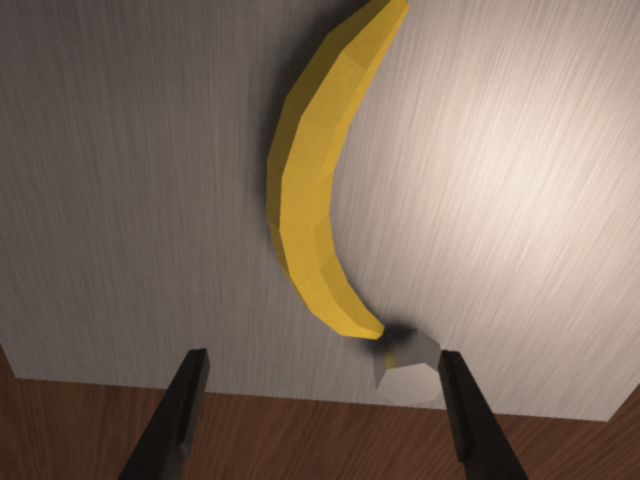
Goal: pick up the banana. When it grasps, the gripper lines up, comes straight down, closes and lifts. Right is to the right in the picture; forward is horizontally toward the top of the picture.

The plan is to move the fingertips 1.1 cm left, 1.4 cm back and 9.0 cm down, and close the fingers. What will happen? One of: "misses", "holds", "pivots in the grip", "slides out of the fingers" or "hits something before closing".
holds

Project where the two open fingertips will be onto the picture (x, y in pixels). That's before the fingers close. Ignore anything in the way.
[227, 211] and [372, 211]

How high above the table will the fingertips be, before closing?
0.8 cm

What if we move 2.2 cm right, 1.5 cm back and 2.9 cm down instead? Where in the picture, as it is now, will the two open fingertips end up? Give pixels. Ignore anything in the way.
[295, 318] and [482, 319]

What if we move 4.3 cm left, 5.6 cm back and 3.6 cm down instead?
[137, 373] and [294, 374]

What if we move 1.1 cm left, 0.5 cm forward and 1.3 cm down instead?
[177, 308] and [395, 309]
